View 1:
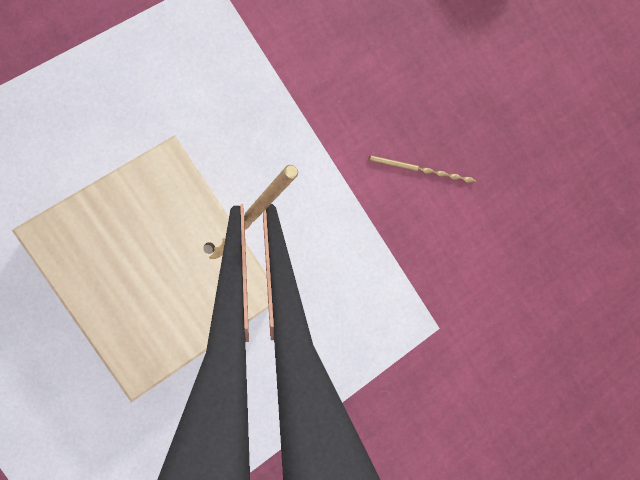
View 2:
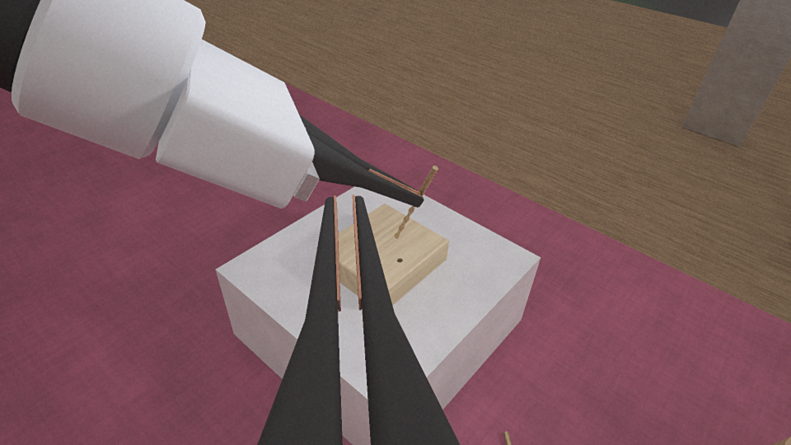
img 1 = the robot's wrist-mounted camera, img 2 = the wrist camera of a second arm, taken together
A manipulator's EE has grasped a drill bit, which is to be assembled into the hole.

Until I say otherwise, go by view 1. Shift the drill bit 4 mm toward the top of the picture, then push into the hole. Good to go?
Not yet. Swing the drill bit's tail end 12° to the left and 15° toward the bottom of the picture, pivoting on its lower end. Then make that move, and slide it straight in.
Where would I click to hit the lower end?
[213, 256]
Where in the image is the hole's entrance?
[209, 248]
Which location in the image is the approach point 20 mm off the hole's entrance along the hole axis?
[212, 244]
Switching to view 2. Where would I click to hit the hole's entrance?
[399, 260]
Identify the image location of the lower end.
[395, 237]
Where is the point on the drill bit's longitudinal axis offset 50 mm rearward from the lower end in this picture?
[428, 180]
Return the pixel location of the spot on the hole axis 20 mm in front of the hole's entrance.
[401, 236]
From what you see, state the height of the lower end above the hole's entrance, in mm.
21 mm
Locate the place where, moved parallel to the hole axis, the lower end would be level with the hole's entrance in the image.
[394, 261]
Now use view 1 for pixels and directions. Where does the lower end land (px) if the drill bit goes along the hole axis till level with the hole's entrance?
[210, 258]
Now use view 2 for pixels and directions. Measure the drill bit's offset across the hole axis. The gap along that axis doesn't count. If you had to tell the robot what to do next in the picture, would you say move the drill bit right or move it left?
I'd say move it right.
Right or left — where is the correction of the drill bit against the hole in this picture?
Right
